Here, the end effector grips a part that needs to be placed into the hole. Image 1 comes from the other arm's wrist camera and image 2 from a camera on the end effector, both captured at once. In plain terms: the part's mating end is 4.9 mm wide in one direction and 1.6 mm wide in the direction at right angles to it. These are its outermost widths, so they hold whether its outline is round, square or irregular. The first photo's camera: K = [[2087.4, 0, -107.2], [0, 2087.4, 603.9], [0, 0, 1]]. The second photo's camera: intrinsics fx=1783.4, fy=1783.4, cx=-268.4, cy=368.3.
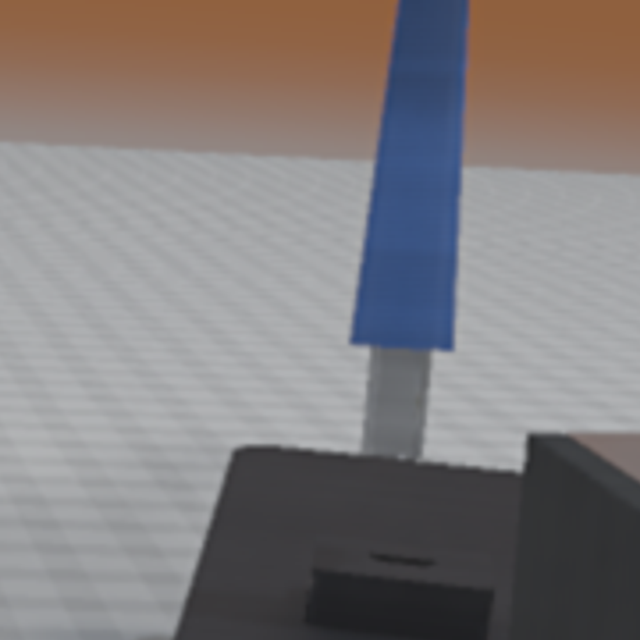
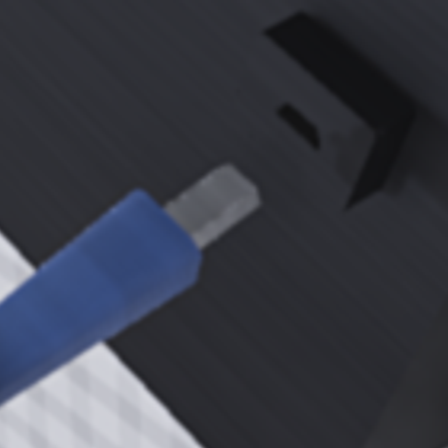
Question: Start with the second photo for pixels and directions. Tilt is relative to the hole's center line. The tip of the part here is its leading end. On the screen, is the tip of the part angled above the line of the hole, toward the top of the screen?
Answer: Yes

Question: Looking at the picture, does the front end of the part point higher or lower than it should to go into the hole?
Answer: higher

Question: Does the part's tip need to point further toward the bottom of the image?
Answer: Yes

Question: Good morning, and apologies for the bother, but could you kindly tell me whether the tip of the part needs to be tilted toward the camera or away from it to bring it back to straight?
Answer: Away

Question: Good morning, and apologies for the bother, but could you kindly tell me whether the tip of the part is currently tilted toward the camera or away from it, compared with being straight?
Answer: Toward

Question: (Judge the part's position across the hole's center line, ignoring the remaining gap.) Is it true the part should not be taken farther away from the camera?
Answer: No

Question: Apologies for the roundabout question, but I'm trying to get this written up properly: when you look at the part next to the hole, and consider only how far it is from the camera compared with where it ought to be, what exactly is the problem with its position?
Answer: It's too close to the camera

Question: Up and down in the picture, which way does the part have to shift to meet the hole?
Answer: Up
